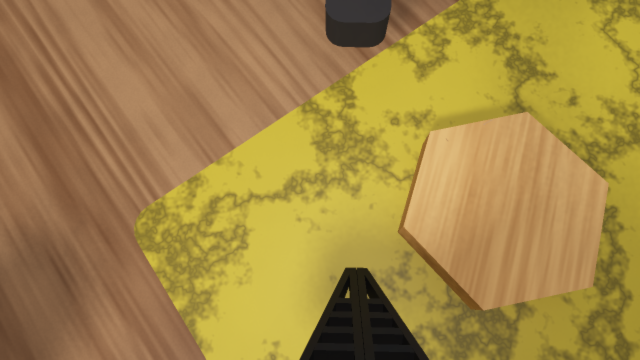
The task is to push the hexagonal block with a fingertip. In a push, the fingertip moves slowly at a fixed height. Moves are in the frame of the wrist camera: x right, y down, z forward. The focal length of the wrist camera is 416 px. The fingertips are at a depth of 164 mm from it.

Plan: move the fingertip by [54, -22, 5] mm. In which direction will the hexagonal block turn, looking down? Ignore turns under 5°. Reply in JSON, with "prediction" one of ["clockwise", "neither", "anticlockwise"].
{"prediction": "neither"}

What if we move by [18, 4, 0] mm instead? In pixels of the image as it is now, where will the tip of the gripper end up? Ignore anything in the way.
[402, 282]

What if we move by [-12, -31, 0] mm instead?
[326, 194]

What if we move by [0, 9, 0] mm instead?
[356, 295]

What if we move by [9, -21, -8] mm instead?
[382, 222]
